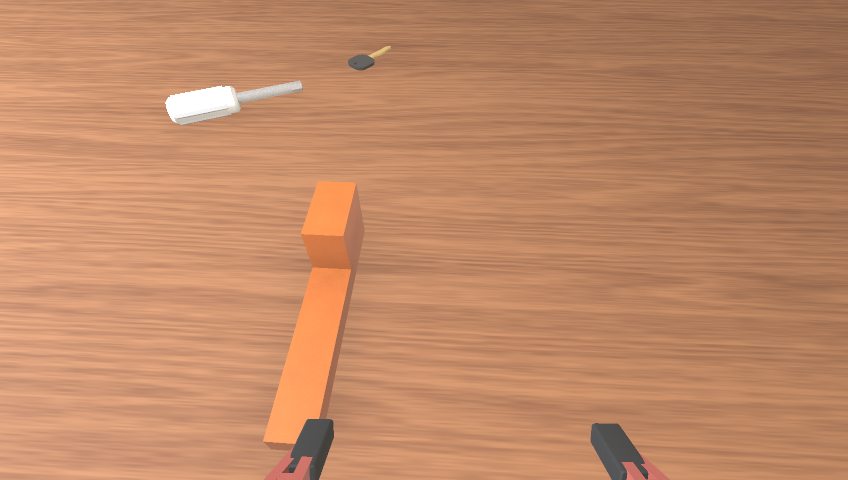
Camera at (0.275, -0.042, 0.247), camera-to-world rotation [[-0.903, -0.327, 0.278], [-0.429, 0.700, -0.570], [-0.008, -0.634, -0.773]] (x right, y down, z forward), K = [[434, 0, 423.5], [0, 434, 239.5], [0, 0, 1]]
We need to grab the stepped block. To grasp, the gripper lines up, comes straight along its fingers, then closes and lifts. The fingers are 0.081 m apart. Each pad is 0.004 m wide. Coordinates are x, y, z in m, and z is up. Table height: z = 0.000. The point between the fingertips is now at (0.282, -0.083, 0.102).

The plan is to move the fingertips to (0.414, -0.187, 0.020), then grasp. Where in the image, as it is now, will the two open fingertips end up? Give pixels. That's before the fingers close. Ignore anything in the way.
(274, 234) and (392, 235)

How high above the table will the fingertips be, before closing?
0.020 m

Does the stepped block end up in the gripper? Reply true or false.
true

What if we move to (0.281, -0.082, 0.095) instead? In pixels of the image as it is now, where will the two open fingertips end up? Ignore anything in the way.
(340, 440) and (588, 444)
